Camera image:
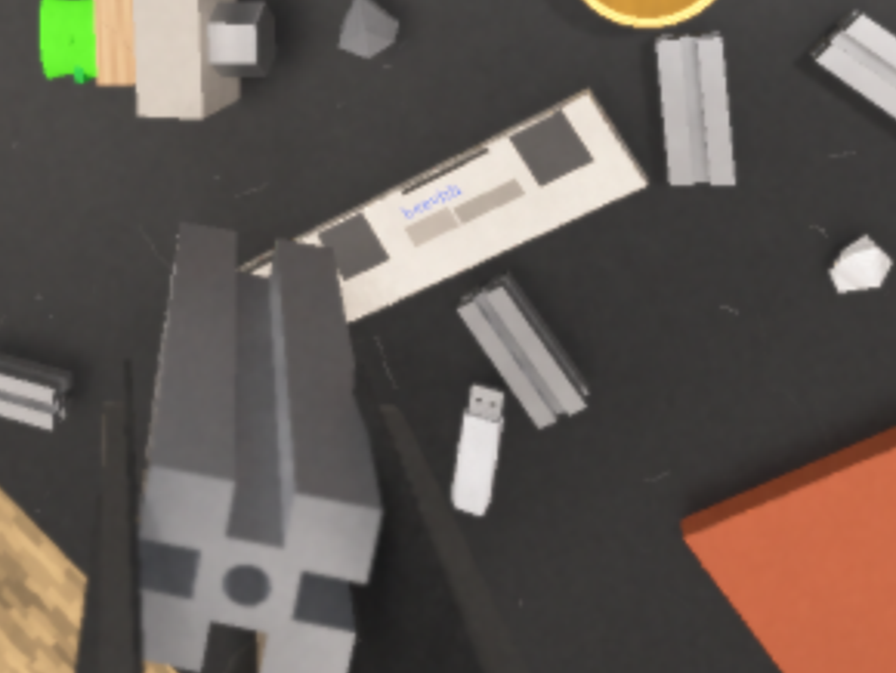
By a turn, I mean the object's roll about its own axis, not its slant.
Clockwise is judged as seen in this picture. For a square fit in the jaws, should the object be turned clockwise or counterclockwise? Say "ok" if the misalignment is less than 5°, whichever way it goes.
Counterclockwise

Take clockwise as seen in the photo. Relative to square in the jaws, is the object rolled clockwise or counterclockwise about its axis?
Clockwise

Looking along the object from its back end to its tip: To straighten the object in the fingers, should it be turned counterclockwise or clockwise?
Counterclockwise

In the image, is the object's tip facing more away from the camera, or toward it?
Away

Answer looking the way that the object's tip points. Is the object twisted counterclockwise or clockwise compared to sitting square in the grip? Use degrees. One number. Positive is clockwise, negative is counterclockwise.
7
